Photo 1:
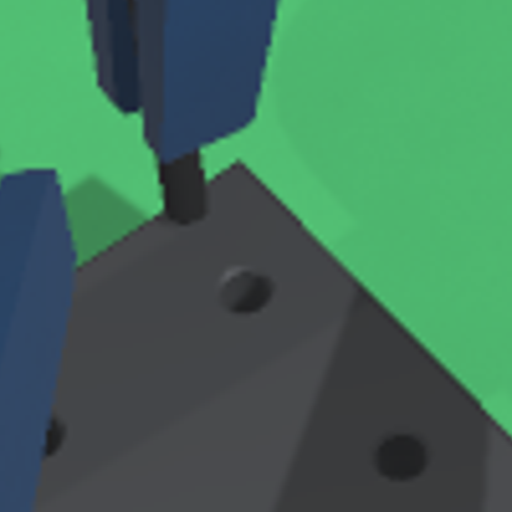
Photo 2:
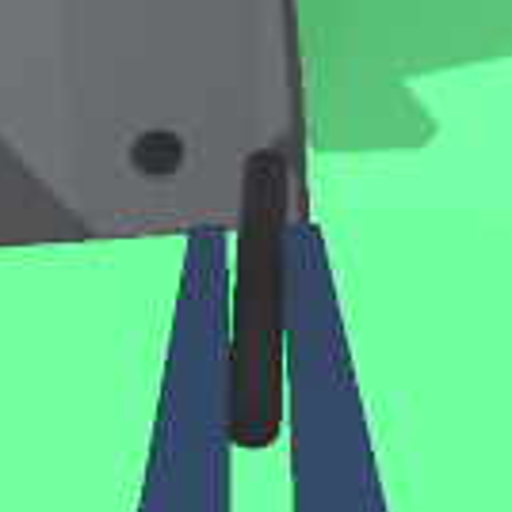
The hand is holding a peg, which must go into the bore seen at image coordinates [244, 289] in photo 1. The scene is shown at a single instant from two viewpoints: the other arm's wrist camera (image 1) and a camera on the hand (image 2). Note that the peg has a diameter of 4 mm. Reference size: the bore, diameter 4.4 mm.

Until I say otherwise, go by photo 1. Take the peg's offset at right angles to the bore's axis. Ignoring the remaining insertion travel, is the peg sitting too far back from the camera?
Yes.
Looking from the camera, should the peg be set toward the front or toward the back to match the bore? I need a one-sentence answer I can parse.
It should be set toward the front.
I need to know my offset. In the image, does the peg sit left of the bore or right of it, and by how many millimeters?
Left of it, 3.3 mm
